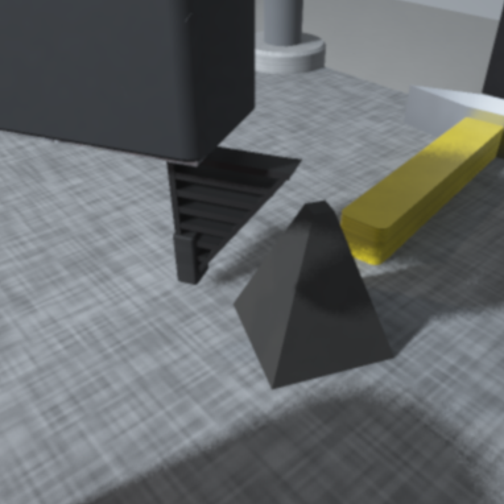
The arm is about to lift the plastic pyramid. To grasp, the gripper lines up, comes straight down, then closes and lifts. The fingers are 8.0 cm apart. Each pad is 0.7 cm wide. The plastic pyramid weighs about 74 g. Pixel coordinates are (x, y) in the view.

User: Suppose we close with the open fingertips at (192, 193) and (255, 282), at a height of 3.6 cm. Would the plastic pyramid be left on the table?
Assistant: Yes
